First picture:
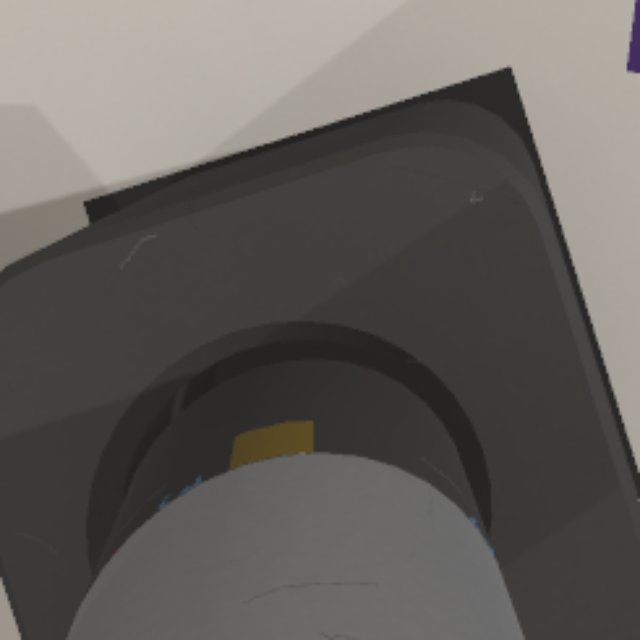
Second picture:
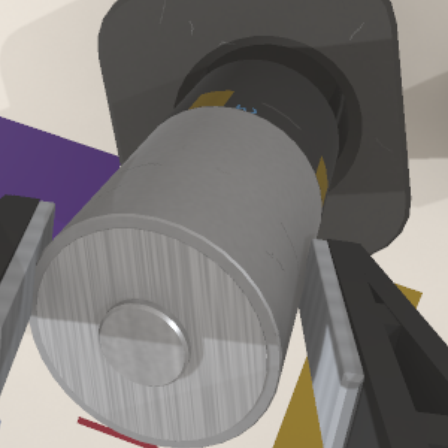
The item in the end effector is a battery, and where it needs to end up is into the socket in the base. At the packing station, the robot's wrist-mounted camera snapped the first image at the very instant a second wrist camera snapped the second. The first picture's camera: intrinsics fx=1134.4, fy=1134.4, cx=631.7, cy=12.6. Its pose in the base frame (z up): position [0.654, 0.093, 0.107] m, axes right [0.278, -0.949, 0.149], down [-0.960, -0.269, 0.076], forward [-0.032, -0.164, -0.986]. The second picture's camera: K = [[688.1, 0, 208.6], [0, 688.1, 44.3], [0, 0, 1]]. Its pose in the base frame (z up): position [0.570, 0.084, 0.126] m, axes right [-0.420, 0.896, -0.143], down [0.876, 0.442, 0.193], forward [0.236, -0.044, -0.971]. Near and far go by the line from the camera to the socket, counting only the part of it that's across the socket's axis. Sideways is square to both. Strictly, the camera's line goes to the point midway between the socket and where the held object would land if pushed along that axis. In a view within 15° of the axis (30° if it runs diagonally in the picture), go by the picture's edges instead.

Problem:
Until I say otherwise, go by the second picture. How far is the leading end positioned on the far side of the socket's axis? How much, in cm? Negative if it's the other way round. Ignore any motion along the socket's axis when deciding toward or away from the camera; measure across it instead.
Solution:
0.0

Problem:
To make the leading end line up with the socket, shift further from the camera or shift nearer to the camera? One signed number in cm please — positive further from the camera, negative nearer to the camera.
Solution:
0.0

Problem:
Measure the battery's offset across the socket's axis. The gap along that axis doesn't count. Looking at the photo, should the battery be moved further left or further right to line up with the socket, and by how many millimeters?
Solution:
Further right, 1 mm

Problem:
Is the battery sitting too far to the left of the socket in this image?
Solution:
Yes

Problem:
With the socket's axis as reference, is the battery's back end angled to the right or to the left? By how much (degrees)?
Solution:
left, 9°
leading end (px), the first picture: [299, 527]
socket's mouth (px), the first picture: [293, 518]
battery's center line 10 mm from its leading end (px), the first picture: [298, 587]
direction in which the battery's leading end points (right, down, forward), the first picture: [-0.27, 0.03, 0.96]
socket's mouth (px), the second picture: [265, 126]
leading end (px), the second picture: [258, 135]
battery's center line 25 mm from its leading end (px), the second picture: [217, 210]
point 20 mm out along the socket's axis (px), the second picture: [258, 183]
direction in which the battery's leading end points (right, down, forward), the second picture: [0.28, -0.27, 0.92]
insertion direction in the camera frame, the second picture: [0.13, -0.28, 0.95]
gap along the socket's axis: 0.3 cm
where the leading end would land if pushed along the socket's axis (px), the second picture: [259, 128]
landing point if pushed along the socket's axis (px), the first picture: [305, 511]
